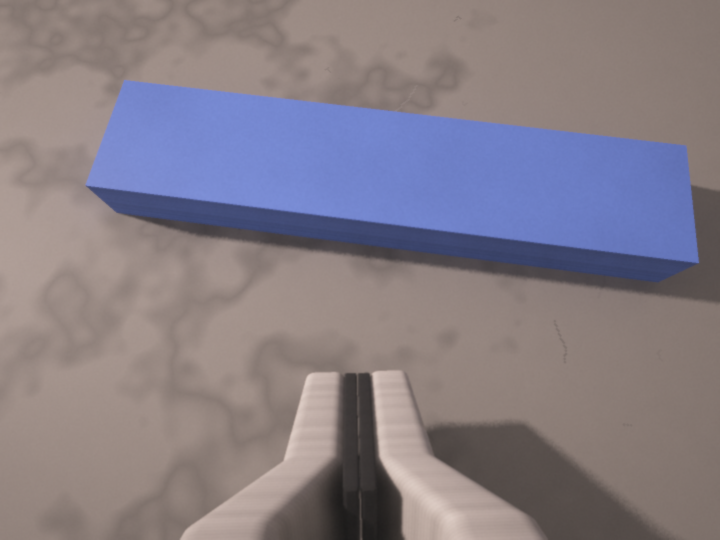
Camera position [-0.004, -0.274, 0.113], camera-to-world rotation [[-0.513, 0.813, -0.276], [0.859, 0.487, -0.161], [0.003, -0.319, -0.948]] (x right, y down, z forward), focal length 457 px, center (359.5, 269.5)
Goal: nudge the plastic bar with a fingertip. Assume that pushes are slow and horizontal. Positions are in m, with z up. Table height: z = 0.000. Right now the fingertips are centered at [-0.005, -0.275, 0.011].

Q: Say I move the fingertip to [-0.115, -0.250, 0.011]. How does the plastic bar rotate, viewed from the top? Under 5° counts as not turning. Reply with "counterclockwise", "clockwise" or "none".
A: counterclockwise

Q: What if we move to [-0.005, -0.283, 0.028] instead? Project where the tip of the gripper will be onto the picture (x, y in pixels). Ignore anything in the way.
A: [318, 390]

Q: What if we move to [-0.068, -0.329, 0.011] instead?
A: [304, 98]

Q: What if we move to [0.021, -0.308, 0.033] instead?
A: [96, 451]

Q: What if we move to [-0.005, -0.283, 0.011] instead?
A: [327, 397]
